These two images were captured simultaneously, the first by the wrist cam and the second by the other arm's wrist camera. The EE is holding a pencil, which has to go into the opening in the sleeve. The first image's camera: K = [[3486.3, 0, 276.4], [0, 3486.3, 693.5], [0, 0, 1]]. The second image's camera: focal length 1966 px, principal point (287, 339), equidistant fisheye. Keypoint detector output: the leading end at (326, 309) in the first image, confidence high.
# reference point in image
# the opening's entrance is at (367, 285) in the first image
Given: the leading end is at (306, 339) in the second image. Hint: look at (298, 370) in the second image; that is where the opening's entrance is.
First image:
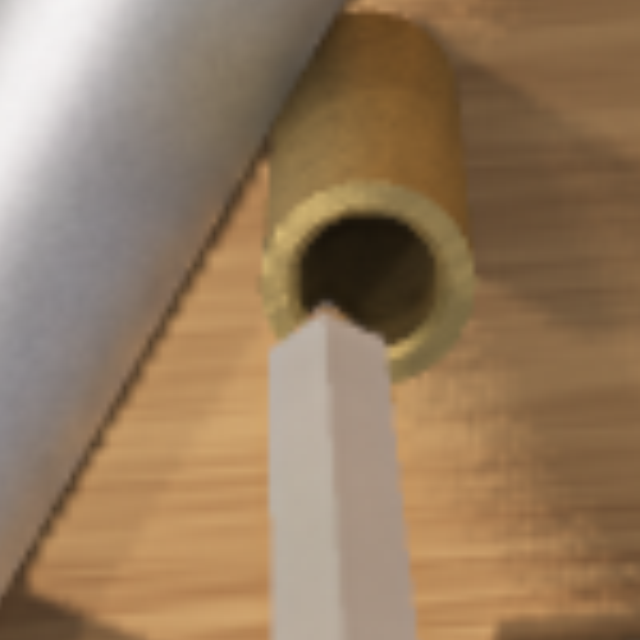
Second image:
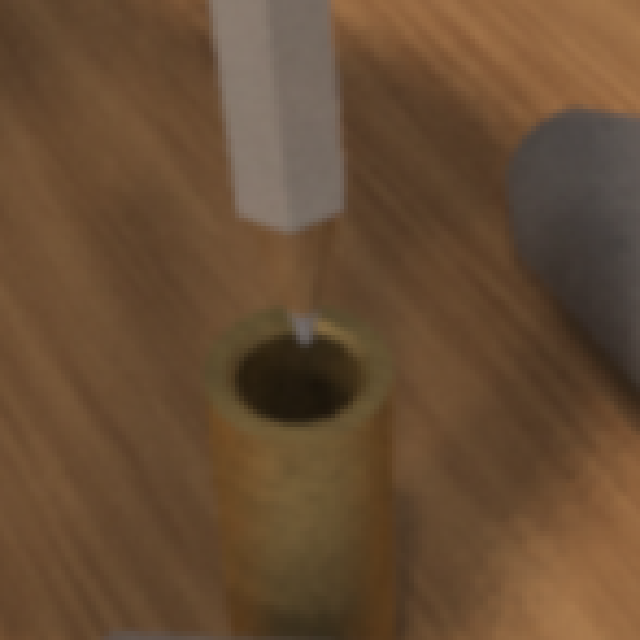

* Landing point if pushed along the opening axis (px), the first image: (326, 280)
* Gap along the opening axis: 5.8 mm
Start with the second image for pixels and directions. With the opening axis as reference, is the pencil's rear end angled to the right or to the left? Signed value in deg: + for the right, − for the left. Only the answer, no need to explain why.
-2.2
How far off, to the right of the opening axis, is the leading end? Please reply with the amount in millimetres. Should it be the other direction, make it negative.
+0.7
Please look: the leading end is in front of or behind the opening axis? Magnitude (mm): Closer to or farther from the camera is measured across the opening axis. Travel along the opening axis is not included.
In front, 2.6 mm
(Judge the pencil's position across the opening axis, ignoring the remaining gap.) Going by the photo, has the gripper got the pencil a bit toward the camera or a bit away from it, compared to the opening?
A bit toward the camera, 2.6 mm.
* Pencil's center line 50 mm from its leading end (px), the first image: (343, 604)
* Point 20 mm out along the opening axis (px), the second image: (287, 161)
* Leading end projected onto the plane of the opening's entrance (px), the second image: (309, 396)
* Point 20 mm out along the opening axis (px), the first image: (368, 392)
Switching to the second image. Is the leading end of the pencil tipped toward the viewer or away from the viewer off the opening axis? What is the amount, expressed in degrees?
Toward, 0.7°
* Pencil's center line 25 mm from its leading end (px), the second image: (276, 51)
